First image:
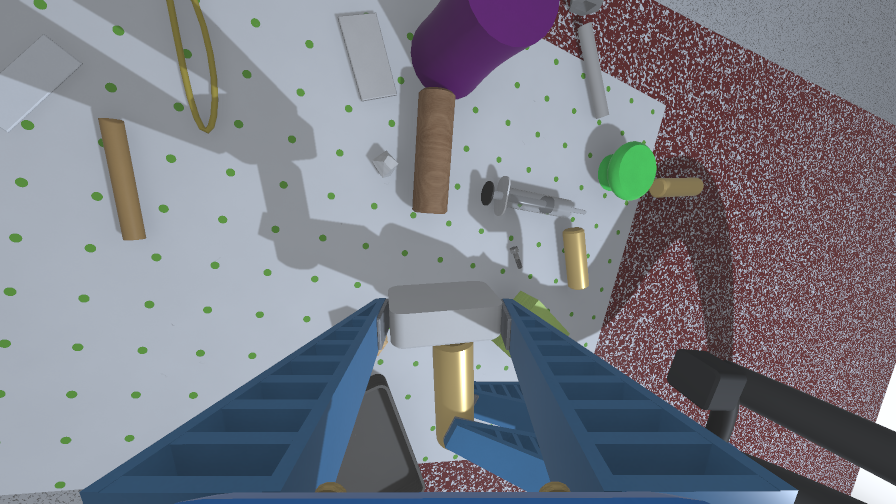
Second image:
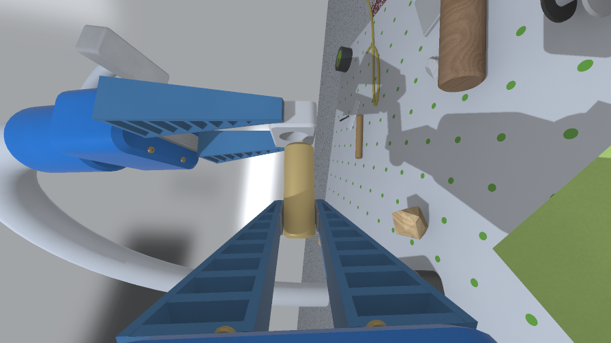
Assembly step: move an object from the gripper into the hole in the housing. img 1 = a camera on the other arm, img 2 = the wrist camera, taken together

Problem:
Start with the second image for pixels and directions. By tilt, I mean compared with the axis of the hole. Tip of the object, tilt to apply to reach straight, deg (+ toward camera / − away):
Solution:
2°
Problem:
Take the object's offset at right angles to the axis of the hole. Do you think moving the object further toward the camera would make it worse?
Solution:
Yes
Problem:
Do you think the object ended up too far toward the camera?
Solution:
Yes
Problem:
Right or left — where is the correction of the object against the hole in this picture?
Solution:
Left
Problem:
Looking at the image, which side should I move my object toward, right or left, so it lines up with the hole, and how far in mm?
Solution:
Left, 3.7 mm
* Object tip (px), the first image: (452, 336)
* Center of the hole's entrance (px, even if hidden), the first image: (450, 327)
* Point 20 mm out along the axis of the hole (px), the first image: (450, 362)
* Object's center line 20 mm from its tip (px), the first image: (453, 370)
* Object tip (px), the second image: (299, 146)
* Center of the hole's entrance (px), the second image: (293, 136)
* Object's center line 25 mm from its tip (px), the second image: (299, 180)
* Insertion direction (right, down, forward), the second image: [-0.02, -0.99, 0.17]
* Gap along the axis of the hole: 7.7 mm
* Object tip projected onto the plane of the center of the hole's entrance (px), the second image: (298, 135)
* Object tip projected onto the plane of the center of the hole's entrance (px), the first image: (452, 323)
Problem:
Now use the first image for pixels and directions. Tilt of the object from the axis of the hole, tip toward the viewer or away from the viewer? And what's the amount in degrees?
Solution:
0°
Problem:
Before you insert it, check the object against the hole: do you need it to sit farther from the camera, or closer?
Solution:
Closer
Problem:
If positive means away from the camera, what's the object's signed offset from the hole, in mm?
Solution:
+4.0 mm
